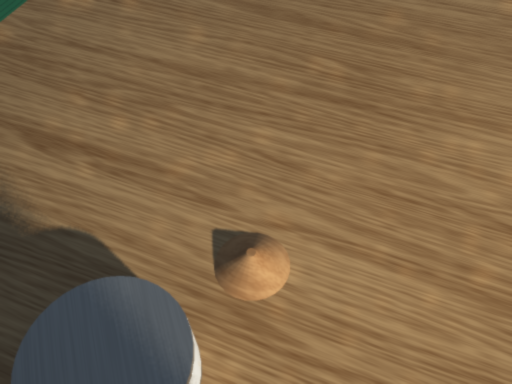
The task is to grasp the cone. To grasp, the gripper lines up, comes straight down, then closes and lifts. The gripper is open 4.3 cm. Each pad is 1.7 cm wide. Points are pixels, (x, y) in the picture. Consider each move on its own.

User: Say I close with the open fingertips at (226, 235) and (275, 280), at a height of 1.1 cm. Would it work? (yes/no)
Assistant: no

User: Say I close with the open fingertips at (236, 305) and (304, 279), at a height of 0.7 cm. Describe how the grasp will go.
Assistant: The fingers miss it, and close on air.
